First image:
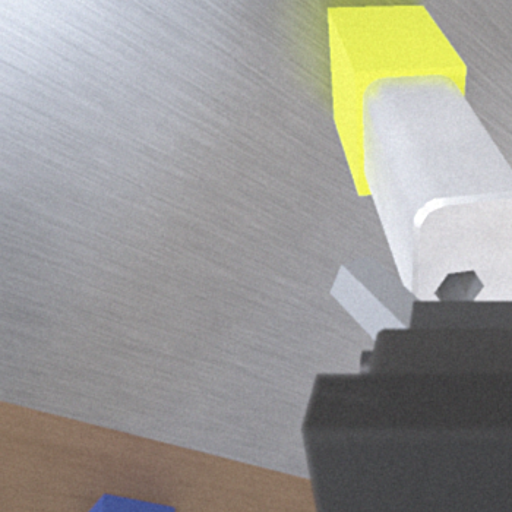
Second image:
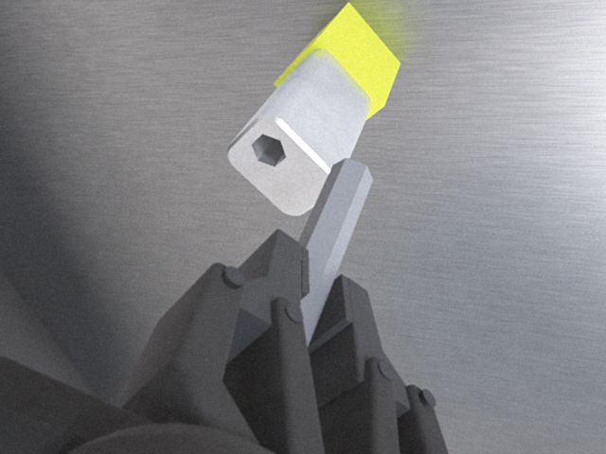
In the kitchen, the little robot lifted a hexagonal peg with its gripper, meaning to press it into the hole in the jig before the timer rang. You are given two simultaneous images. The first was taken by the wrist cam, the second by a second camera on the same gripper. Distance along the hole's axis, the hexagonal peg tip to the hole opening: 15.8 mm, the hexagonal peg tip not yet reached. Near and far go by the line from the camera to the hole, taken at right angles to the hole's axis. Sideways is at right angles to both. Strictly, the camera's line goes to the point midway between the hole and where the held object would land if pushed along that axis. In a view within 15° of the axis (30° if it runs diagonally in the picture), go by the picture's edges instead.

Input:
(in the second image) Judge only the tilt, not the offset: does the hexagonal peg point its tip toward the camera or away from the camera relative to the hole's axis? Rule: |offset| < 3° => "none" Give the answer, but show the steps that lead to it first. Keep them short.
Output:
Tip at (353, 170)
30 mm back along its center line: (321, 246)
If it were straight, that would be at (330, 228)
The difference has a component of 24.9 px away from the camera
At about 2.55 px/mm, that's 24.9 / 2.55 = 9.8 mm
Its tail end leans asin(9.8 / 30) = 19° that way, so its tip points toward the camera
=> Toward

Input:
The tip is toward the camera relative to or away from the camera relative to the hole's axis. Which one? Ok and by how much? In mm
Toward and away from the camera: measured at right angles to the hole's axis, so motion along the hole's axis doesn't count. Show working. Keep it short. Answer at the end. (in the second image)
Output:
The second image: tip at (353, 170), hole at (268, 150)
The first image: tip at (356, 281), hole at (459, 289)
Let g be the gap along the axis, d the offset away from the second image's camera, and s the offset to the right in the second image
s ≈ 29.5 mm
In the second image it looks -10.9 mm out along the axis: 0.61 g + 0.79 d - 0.11 s = -10.9
In the first image it looks -20.6 mm across the axis (right is positive): 1.0 d + 0.05 s = -20.6
Solving: g = 16.0 mm, d = -22.1 mm
=> Toward, 22.1 mm

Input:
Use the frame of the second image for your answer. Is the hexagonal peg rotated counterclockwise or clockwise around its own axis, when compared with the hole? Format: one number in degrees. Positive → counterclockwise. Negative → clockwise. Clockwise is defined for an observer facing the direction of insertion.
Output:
1
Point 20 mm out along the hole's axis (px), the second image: (248, 179)
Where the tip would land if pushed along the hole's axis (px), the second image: (363, 146)
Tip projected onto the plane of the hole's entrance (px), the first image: (345, 240)

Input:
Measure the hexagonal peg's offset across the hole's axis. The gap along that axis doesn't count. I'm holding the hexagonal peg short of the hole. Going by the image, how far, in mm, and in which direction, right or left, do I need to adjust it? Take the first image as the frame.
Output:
23.2 mm, right

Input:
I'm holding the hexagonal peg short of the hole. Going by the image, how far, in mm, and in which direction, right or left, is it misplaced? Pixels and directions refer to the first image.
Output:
23.2 mm, left
